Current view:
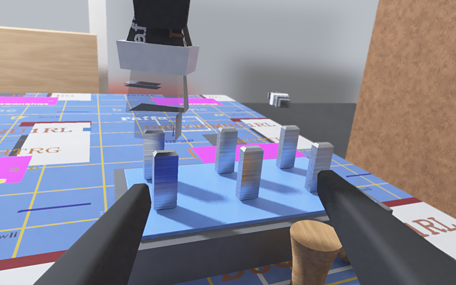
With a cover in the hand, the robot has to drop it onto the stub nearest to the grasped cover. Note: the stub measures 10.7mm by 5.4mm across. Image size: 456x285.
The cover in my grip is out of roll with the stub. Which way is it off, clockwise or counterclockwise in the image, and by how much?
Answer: Clockwise, by 28°.

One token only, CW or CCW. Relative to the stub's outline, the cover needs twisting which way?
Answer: CCW

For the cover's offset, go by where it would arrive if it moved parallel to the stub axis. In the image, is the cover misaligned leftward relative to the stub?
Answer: Yes

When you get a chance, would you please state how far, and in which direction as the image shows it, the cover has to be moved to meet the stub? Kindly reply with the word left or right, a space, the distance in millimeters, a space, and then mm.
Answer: right 3.2 mm

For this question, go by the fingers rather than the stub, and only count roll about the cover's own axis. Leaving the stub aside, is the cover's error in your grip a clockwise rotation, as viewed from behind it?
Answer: Yes

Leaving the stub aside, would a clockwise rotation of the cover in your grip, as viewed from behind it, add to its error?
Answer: Yes

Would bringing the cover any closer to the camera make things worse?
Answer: Yes

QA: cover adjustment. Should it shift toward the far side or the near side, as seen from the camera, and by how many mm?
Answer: Far side, 2.3 mm

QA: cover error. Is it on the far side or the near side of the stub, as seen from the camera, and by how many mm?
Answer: Near side, 2.3 mm
